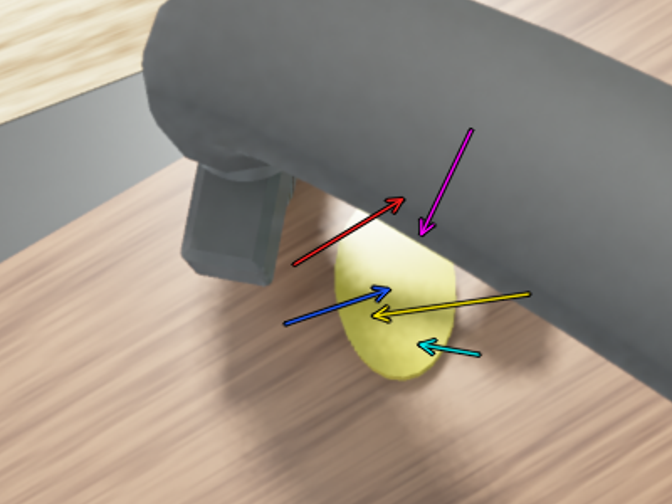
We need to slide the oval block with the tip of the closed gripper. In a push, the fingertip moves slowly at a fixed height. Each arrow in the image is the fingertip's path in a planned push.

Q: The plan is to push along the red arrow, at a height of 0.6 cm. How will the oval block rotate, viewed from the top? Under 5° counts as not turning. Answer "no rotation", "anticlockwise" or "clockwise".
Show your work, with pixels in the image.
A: The push goes from [294, 264] to [402, 199].
In the image, it goes mostly right.
The center of mass is at [395, 287].
The push's line passes above the center of mass.
Pushing right, above the center of mass, turns it clockwise.
Answer: clockwise
